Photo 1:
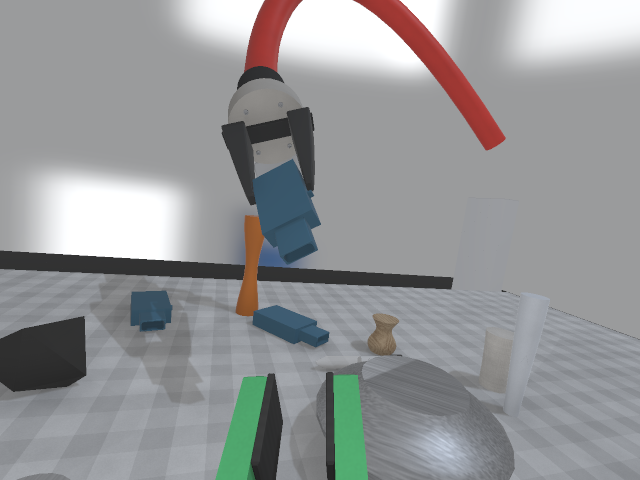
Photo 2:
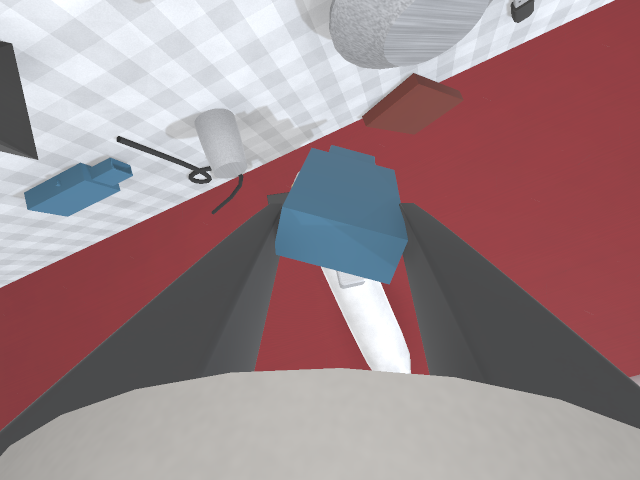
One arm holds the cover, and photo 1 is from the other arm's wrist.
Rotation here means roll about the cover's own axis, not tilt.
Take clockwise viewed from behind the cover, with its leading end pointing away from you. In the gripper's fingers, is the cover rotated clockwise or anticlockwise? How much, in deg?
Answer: 15° clockwise

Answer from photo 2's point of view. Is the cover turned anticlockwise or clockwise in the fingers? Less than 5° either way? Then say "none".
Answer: clockwise

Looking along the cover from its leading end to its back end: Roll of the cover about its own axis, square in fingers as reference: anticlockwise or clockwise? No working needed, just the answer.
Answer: anticlockwise

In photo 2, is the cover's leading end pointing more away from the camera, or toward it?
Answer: away

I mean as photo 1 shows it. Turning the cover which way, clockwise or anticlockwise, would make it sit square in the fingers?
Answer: clockwise
